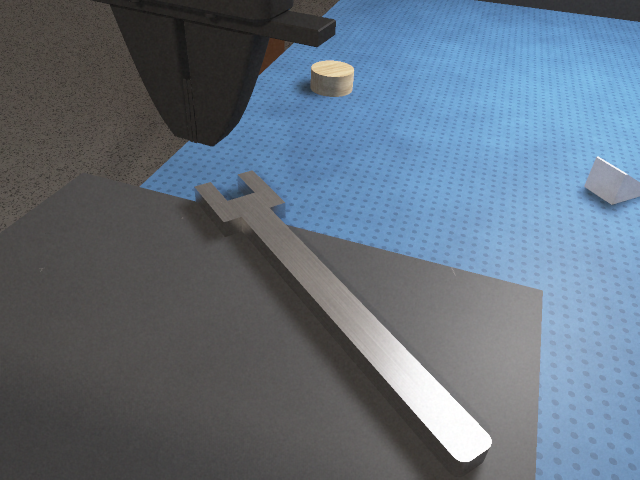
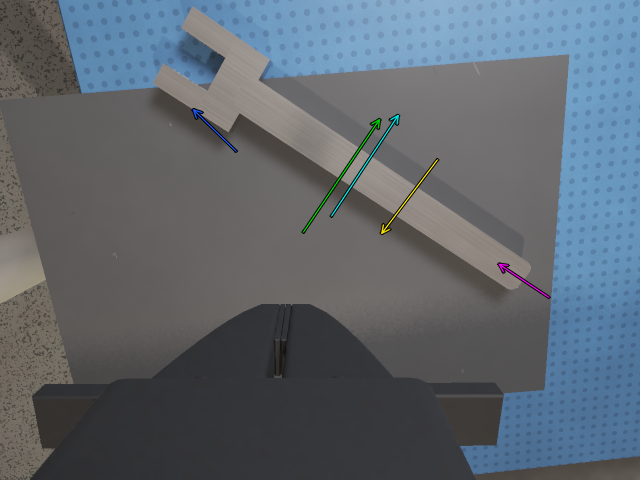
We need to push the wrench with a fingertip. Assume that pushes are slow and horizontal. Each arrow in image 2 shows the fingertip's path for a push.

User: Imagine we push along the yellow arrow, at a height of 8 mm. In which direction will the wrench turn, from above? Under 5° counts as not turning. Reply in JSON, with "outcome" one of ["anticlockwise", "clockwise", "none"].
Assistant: {"outcome": "clockwise"}
